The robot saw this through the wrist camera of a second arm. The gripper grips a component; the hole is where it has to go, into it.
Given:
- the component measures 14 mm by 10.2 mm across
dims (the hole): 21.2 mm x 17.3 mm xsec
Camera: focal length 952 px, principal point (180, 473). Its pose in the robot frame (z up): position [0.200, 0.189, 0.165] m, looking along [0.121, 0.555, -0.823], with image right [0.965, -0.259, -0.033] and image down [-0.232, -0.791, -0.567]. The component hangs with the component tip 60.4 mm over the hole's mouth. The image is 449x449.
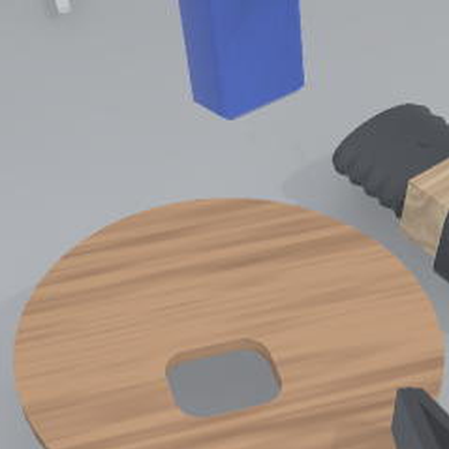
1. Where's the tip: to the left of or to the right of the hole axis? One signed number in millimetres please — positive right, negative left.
3
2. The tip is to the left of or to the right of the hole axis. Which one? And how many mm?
3 mm right
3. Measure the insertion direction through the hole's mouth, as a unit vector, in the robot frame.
[0.00, 0.00, -1.00]
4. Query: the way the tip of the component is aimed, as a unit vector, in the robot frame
[0.07, -0.20, -0.98]
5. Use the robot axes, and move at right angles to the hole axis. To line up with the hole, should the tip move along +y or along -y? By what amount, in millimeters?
0 mm
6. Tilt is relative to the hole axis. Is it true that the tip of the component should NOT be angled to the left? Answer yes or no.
no
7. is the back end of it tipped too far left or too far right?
left
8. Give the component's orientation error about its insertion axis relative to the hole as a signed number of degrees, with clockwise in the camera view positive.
-17°
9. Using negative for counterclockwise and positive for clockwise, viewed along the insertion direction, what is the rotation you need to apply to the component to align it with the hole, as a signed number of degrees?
+17°
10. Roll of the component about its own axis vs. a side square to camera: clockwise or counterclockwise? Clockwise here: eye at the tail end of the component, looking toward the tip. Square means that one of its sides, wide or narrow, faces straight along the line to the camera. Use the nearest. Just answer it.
Counterclockwise
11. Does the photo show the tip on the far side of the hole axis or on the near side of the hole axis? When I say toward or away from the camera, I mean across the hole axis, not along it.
Far side
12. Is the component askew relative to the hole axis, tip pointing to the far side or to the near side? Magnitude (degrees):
10 deg to the near side
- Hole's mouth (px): (223, 376)
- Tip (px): (248, 96)
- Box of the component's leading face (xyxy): [197, 73, 301, 121]
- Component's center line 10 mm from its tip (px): (241, 25)
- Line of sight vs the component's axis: 66 deg
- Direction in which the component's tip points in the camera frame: [0.15, 0.69, 0.70]
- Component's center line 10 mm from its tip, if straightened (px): (250, 30)
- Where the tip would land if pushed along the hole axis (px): (240, 373)
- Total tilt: 12 deg
